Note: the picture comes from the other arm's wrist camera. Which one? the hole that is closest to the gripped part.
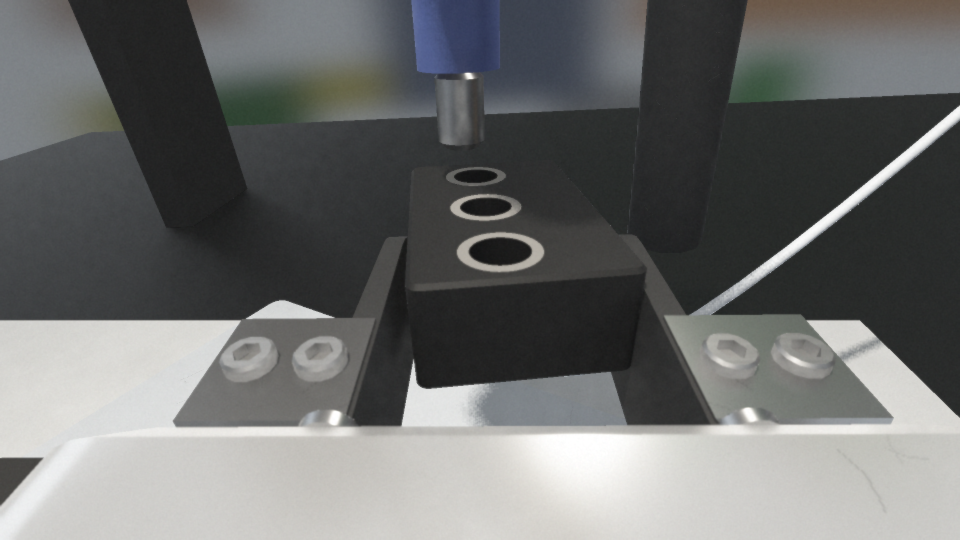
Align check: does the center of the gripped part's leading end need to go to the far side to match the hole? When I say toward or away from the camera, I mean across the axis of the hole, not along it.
yes
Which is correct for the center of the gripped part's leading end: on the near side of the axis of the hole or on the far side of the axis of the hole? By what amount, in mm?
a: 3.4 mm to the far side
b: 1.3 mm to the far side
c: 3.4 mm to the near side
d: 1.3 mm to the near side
c
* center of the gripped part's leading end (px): (462, 146)
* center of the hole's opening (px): (475, 176)
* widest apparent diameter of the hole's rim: 44 px
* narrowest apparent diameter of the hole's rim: 14 px
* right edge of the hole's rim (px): (497, 175)
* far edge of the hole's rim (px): (475, 169)
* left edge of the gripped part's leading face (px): (446, 146)
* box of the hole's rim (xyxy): [453, 169, 497, 183]
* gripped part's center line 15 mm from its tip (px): (458, 62)
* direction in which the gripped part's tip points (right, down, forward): [0.03, 0.88, 0.48]
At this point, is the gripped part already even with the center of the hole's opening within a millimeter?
no
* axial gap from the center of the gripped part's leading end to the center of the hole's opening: 7.1 mm
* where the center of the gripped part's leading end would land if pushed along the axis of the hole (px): (463, 181)
